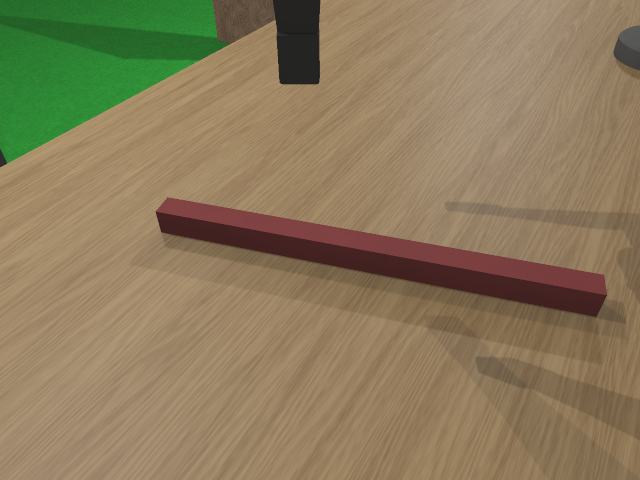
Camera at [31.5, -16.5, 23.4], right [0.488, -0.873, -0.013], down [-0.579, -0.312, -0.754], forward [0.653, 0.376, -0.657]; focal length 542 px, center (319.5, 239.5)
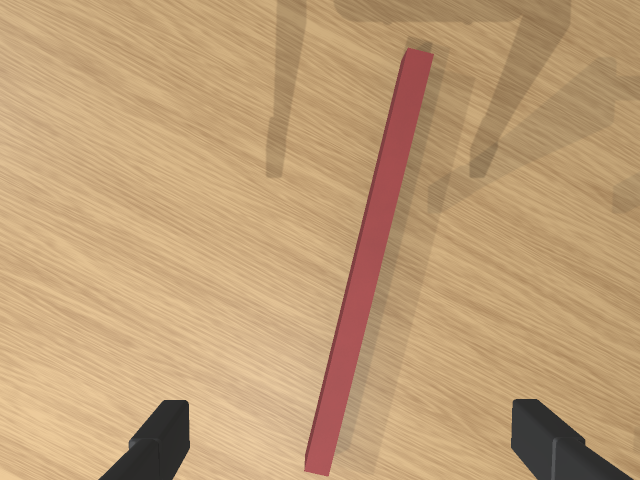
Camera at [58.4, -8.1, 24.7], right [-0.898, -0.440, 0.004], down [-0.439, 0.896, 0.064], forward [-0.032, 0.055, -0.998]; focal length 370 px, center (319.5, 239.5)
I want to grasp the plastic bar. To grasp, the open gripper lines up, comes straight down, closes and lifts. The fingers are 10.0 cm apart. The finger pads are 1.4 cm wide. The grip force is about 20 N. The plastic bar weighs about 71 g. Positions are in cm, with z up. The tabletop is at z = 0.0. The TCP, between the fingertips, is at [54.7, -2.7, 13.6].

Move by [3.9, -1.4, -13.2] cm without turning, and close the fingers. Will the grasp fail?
Yes
